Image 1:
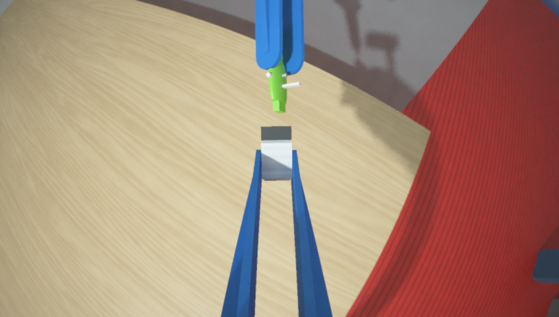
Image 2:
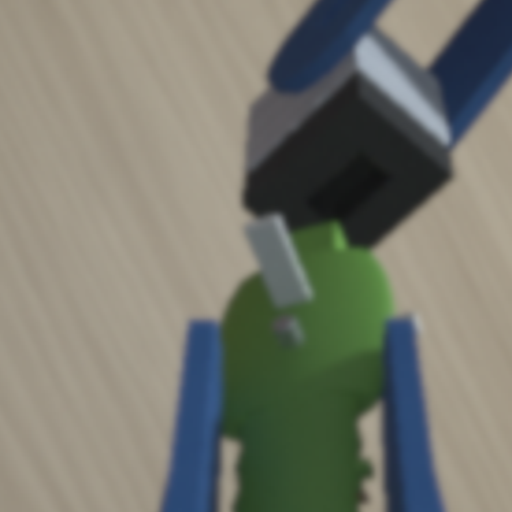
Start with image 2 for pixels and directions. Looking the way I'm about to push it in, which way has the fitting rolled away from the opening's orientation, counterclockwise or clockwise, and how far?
Clockwise, 28°.
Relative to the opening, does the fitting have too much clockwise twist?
Yes.
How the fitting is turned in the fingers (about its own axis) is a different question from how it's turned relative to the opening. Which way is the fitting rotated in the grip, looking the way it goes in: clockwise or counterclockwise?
counterclockwise
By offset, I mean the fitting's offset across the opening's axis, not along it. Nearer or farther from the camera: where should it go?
nearer
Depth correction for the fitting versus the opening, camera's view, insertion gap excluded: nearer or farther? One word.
nearer
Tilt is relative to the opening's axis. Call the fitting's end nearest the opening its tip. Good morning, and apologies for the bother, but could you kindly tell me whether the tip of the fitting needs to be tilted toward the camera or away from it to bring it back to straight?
Away
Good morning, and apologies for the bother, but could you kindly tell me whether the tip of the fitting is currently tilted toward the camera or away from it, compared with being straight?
Toward
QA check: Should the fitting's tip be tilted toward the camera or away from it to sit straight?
The tip should be tilted 3° away from the camera.
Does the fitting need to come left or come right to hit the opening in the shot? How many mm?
Right, 4.2 mm
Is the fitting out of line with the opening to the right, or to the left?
left
